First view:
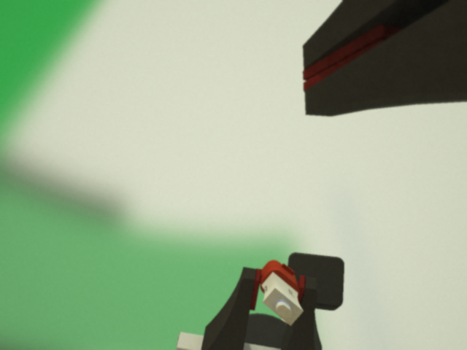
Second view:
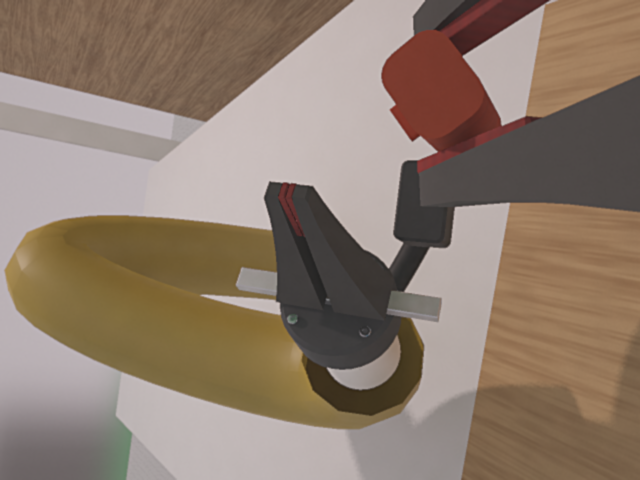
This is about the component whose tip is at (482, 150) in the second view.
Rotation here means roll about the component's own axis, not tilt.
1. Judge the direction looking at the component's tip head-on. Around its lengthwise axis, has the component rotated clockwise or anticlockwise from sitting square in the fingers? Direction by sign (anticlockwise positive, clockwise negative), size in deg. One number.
-32

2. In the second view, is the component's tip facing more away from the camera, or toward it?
Away
